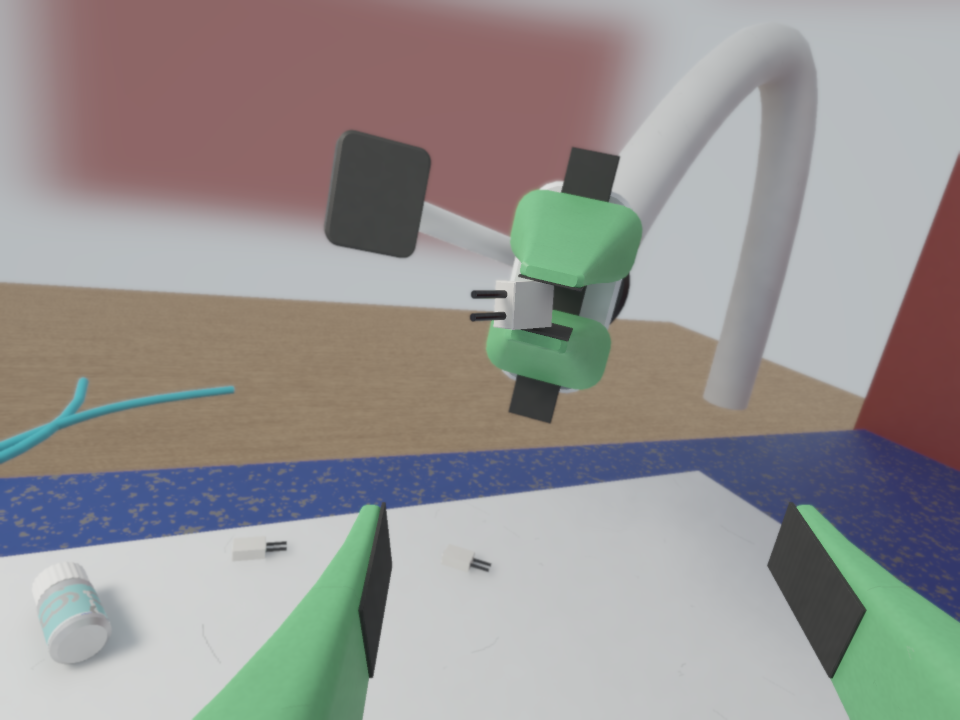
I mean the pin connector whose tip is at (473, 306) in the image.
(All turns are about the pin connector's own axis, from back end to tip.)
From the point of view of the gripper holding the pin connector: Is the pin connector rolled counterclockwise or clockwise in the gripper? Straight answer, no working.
Clockwise

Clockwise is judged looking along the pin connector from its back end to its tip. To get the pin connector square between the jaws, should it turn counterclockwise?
Yes
